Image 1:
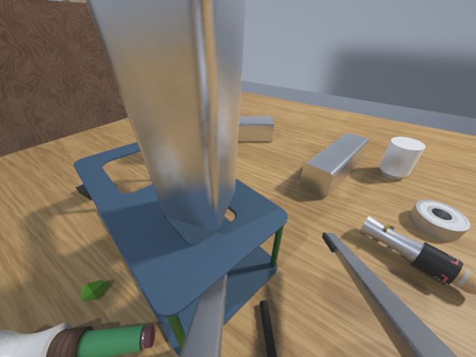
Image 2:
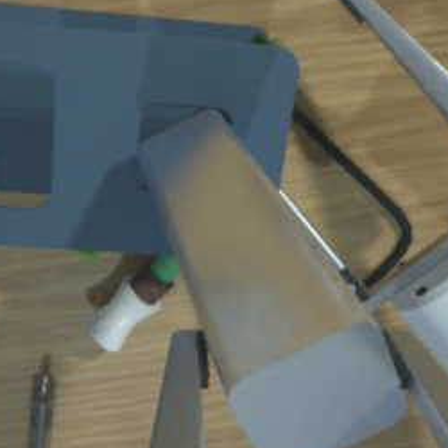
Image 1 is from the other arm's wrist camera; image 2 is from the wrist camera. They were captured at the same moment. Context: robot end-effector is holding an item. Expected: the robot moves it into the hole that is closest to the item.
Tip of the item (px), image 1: [200, 199]
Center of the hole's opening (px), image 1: [200, 214]
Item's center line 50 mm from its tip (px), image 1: [192, 130]
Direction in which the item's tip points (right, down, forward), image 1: [-0.06, 0.68, 0.73]
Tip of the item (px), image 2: [192, 163]
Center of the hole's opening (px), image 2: [182, 150]
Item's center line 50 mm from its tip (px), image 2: [229, 231]
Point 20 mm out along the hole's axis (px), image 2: [186, 167]
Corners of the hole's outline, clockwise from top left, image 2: [141, 104], [232, 111], [221, 194], [135, 188]
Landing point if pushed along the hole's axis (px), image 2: [189, 150]
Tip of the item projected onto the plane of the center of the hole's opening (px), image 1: [203, 216]
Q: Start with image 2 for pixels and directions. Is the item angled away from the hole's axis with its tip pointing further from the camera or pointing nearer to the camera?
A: Nearer
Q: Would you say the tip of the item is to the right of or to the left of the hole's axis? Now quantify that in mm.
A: Right, 3 mm
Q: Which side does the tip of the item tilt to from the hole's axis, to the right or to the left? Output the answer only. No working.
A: Left
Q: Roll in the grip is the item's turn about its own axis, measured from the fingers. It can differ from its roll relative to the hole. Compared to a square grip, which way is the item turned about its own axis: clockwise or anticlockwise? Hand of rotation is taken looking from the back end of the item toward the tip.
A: Anticlockwise
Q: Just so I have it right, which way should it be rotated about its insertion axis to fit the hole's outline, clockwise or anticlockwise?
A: Clockwise
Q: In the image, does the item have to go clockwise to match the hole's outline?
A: Yes.
